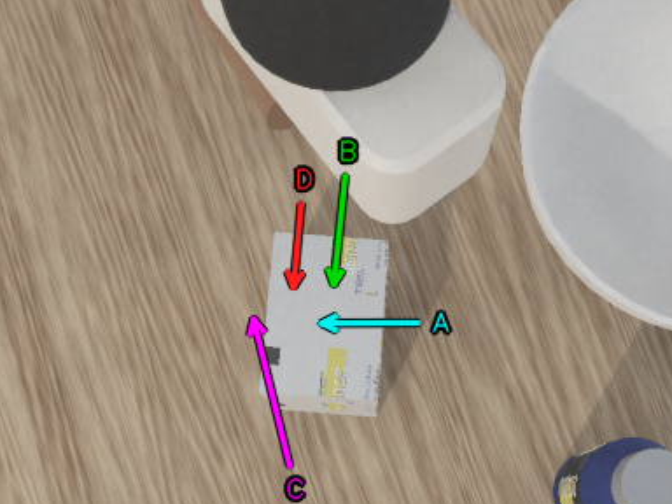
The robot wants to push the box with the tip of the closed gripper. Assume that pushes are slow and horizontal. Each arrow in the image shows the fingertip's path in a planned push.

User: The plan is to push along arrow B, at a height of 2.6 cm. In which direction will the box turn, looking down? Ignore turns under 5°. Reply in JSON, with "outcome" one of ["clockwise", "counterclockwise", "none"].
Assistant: {"outcome": "none"}
